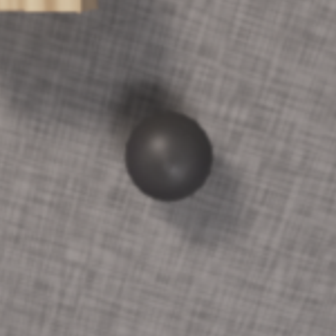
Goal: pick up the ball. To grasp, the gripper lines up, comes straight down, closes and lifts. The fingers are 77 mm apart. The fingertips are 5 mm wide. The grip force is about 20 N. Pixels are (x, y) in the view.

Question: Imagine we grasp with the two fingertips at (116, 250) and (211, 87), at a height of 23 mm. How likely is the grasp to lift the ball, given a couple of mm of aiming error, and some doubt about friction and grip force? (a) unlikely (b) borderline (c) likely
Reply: b
